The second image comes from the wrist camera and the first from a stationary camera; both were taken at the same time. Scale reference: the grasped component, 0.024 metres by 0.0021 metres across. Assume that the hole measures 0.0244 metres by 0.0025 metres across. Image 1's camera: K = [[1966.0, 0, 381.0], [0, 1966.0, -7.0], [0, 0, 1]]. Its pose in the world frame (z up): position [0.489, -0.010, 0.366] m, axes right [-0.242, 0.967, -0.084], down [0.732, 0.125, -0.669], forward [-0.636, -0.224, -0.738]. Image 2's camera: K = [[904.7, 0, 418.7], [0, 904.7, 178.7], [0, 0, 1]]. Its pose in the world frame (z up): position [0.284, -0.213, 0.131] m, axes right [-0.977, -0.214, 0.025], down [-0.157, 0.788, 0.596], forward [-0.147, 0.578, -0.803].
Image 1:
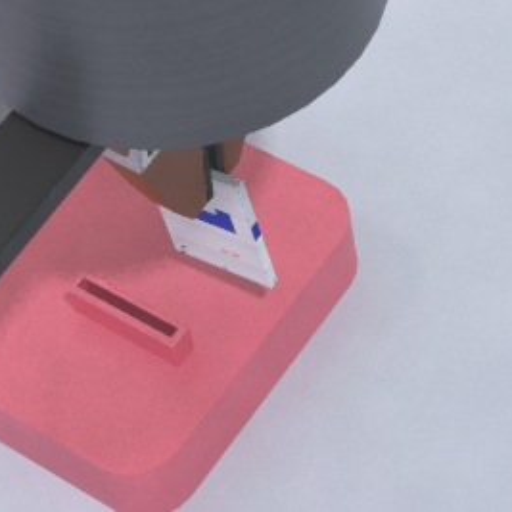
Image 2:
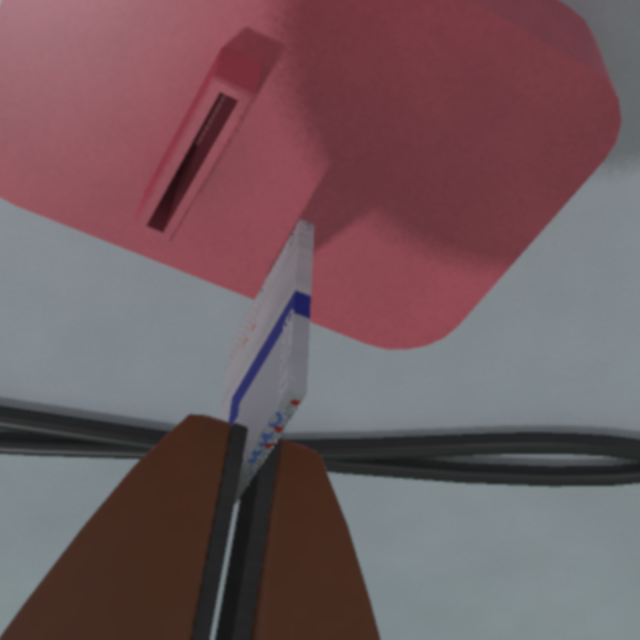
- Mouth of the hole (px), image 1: (126, 307)
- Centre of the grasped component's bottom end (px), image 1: (226, 265)
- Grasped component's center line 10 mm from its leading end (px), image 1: (215, 235)
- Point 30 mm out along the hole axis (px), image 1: (98, 220)
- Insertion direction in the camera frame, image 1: [0.08, 0.67, 0.74]
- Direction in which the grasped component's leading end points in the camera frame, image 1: [0.17, 0.70, 0.69]
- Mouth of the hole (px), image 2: (190, 166)
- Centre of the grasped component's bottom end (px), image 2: (270, 284)
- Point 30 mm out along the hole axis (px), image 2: (137, 338)
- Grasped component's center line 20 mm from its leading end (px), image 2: (260, 386)
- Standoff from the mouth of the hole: 1.3 mm
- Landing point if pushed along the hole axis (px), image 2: (271, 278)
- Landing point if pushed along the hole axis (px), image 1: (227, 269)

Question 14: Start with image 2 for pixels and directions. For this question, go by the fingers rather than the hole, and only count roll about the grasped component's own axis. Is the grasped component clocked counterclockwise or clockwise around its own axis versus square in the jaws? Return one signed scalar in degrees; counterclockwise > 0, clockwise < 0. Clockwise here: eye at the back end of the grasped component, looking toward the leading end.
0.0

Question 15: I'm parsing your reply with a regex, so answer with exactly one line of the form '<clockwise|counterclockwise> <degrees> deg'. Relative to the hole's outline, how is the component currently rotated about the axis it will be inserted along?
counterclockwise 2.4 deg

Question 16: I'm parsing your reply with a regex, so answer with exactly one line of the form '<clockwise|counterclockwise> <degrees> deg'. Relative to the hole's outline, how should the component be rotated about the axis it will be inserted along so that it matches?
clockwise 2.4 deg

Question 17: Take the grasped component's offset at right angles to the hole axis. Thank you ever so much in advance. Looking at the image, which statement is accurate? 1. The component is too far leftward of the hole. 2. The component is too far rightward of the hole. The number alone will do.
2

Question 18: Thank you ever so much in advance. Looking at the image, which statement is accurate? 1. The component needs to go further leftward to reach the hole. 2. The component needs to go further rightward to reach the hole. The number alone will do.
1

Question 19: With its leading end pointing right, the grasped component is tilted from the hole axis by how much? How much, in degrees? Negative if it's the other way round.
-1.3

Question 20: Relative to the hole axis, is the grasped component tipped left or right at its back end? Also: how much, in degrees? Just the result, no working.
1.3 deg right

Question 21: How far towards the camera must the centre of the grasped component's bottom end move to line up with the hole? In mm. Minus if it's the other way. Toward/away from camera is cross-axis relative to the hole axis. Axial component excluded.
+16.5

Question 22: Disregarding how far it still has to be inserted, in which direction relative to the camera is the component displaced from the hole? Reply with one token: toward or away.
away

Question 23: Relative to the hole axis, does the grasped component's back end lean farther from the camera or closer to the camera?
Closer

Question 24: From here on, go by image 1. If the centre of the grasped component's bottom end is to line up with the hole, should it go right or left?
Left

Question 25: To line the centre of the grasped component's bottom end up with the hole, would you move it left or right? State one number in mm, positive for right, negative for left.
-21.4
